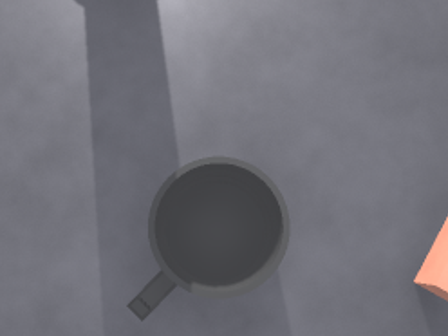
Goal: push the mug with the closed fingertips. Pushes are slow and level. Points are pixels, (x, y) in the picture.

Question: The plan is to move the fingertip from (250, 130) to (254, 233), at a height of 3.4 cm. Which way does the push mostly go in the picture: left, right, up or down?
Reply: down

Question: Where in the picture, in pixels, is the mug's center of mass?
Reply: (209, 237)

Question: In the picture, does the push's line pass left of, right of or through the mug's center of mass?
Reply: Right of it

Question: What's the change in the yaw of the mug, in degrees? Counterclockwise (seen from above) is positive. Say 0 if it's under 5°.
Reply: -47
